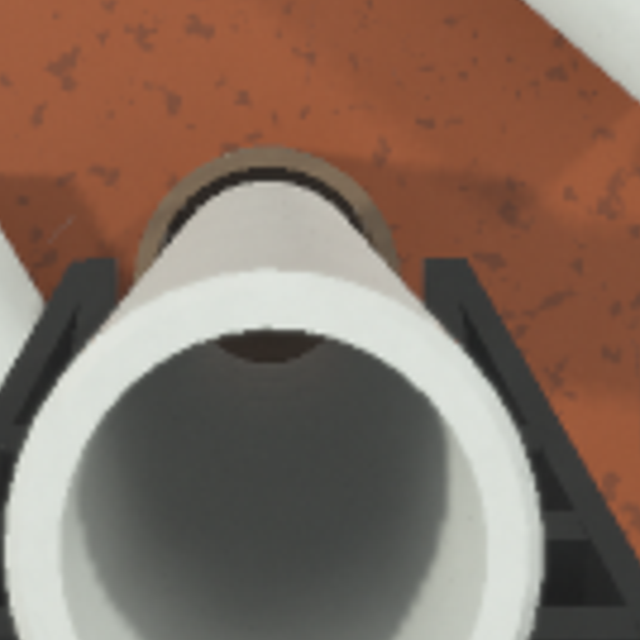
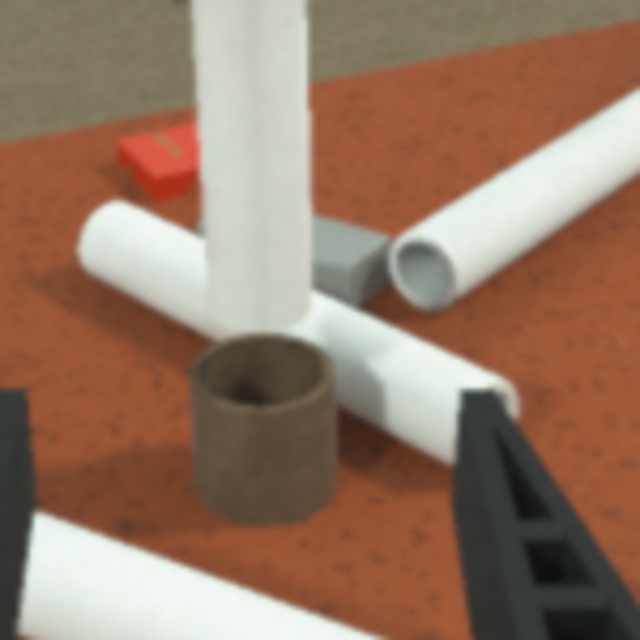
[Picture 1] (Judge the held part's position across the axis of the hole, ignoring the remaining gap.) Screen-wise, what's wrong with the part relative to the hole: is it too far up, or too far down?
It's too far up on the screen.
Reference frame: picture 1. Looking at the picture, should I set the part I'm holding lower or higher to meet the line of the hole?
lower
